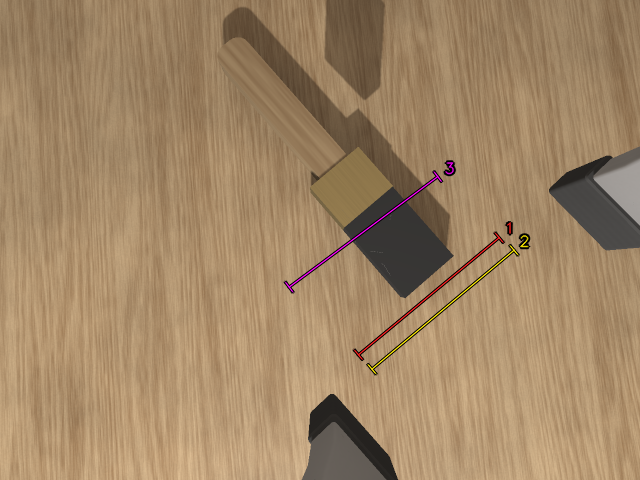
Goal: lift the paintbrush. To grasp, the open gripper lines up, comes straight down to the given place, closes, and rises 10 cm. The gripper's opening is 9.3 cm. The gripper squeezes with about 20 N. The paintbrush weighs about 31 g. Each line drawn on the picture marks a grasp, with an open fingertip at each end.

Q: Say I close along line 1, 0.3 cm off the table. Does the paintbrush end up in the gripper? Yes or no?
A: Yes
